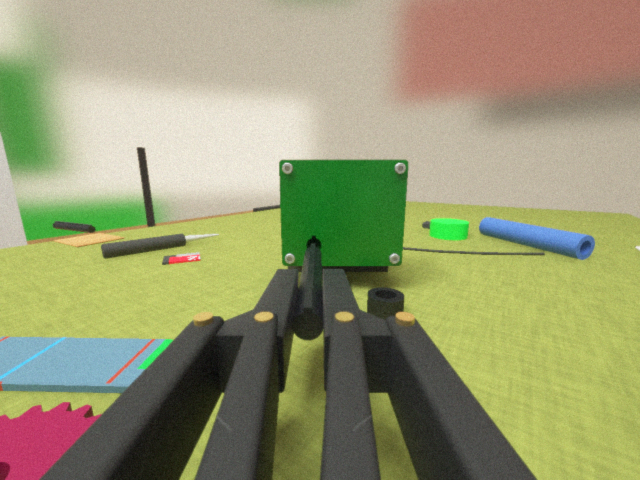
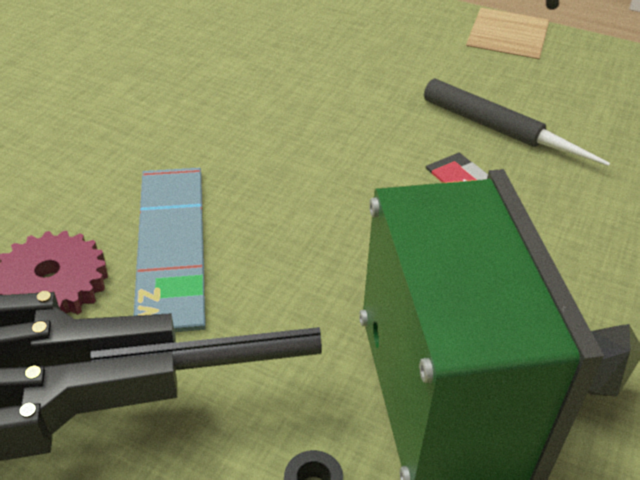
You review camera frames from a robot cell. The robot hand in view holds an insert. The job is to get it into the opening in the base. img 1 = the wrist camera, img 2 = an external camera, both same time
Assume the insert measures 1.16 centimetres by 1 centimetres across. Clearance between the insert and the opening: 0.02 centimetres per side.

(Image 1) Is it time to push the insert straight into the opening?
Yes. It's lined up and straight, so guide it straight in.
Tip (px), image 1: [313, 254]
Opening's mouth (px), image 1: [313, 245]
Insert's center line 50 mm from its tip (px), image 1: [310, 286]
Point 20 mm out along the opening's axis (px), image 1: [313, 253]
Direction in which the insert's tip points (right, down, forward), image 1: [0.00, -0.23, 0.97]
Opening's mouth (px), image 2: [375, 334]
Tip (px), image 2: [319, 340]
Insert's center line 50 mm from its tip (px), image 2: [185, 355]
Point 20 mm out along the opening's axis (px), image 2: [323, 340]
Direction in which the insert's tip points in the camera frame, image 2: [0.99, -0.09, 0.13]
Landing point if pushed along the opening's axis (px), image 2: [375, 334]
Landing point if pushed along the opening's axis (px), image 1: [313, 245]
